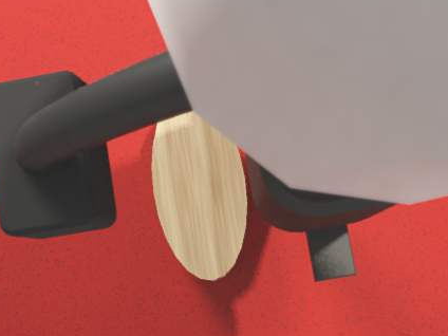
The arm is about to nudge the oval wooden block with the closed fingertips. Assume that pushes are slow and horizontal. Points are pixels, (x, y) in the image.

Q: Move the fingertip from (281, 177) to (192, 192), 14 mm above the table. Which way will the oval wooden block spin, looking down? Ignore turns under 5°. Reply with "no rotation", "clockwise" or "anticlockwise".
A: no rotation
